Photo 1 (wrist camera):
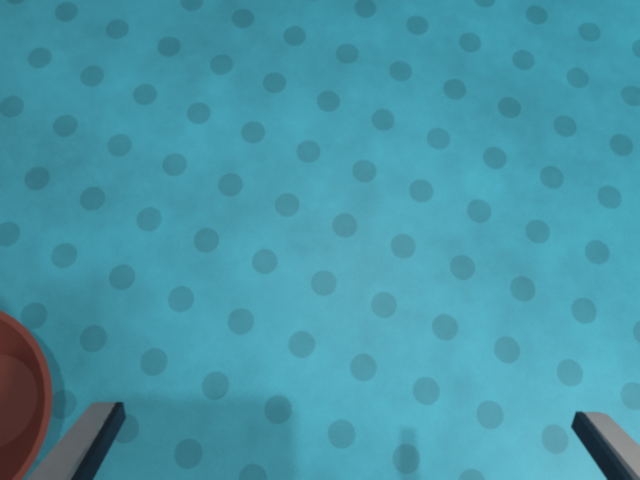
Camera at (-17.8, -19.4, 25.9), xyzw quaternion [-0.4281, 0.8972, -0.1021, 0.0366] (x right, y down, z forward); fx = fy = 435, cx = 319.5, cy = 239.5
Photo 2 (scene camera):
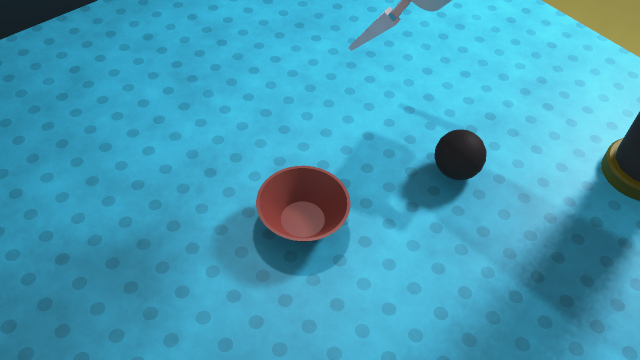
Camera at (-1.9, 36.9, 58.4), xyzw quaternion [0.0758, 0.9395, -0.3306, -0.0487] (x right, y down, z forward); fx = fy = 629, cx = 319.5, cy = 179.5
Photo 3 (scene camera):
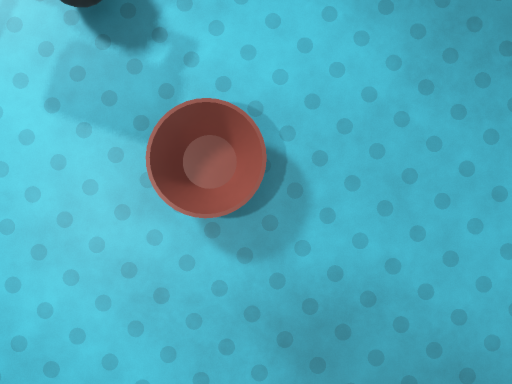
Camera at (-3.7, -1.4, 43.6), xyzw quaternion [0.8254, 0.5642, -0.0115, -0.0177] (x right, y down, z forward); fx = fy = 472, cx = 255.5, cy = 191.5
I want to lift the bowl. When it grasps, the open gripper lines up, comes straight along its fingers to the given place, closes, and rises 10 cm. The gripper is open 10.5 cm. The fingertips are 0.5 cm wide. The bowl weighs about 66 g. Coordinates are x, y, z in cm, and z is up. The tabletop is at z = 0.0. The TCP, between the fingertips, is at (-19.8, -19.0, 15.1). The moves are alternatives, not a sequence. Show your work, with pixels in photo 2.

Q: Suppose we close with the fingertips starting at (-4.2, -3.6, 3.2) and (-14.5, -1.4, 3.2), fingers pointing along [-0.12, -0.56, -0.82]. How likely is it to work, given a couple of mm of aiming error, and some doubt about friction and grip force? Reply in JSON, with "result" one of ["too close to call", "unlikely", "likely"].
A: Open fingertips: (255, 210) and (351, 215)
Their height above the table: 3.2 cm
Way in: clear.
The fingers overlap it by 0.7 cm from their tips.
Width at the pads: 9.7 cm
Once gripped, the pads press on it about 10° from head-on.
Weight: about 66 g
Center of mass: (303, 212)
The pads can hold that.
Answer: {"result": "likely"}

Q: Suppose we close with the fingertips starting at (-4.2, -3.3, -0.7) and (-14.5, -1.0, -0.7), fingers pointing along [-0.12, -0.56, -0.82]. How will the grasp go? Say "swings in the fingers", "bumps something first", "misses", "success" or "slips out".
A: Open fingertips: (256, 232) and (349, 237)
Their height above the table: -0.7 cm
Way in: a finger hits the table at (255, 234).
Answer: bumps something first

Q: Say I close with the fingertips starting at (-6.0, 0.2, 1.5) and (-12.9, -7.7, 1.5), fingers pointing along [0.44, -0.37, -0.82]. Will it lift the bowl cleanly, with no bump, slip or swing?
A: Open fingertips: (276, 246) and (325, 181)
Their height above the table: 1.5 cm
Way in: clear.
The fingers overlap it by 2.8 cm from their tips.
Width at the pads: 9.6 cm
Once gripped, the pads press on it about 10° from head-on.
Weight: about 66 g
Center of mass: (303, 212)
The pads can hold that.
Answer: Yes.
